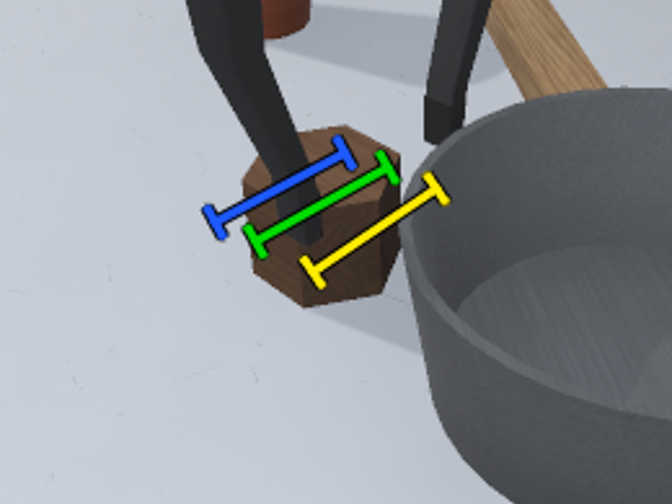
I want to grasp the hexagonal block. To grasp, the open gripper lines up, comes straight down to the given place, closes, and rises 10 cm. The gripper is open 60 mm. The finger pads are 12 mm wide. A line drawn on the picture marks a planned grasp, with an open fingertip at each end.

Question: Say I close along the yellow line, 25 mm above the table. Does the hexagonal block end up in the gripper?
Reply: No
